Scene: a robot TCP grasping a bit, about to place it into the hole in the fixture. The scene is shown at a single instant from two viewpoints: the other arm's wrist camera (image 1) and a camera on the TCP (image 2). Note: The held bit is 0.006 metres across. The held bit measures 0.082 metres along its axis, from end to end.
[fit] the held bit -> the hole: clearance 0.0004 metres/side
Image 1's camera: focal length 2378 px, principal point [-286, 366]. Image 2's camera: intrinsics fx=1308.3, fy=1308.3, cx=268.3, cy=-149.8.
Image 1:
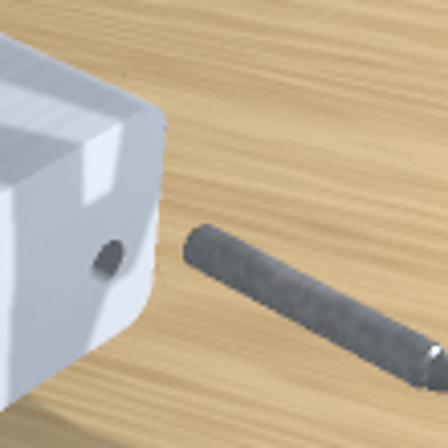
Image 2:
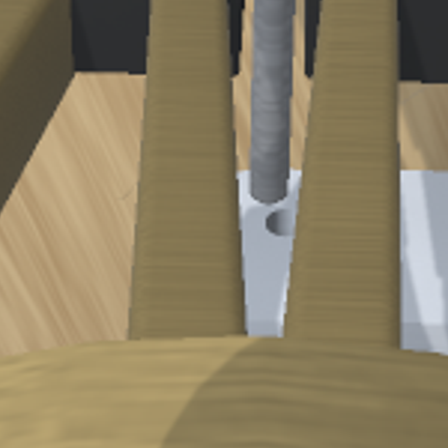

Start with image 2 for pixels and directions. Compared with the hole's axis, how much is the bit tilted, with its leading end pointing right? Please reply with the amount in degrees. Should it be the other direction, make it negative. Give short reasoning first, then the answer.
Leading end at [268, 194]
30 mm back along its center line: [273, 24]
If it were straight, that would be at [268, 24]
The difference has a component of 5.3 px right
At about 6.98 px/mm, that's 5.3 / 6.98 = 0.8 mm
Its rear end leans asin(0.8 / 30) = 2° that way, so its leading end points left
=> -2
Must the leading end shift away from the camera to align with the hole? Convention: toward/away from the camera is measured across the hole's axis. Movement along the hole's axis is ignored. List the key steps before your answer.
Image 2: leading end at [268, 194], hole at [285, 222]
Image 1: leading end at [195, 242], hole at [107, 262]
Let g be the gap along the axis, d the offset away from image 2's camera, and s the offset to the right in image 2
s ≈ -2.7 mm
In image 2 it looks 4.2 mm out along the axis: 0.77 g + 0.64 d + 0.01 s = 4.2
In image 1 it looks -7.5 mm across the axis (down is positive): 0.74 d + 0.67 s = -7.5
Solving: g = 11.9 mm, d = -7.7 mm
=> yes
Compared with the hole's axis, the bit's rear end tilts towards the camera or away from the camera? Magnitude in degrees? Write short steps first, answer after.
If it were straight, the bit would be seen about 51° from end-on
It's seen about 52° from end-on
Its rear end leans 52 - 51 = 1° away from the camera, so its leading end points towards the camera
=> 1° away
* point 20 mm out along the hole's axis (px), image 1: [227, 325]
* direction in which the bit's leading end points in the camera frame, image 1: [-0.66, -0.45, 0.61]
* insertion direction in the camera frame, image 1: [-0.67, -0.43, 0.60]
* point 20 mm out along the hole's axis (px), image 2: [286, 119]
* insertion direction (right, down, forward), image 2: [0.00, 0.91, 0.41]
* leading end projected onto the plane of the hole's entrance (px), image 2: [268, 255]
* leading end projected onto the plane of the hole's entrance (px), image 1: [123, 206]
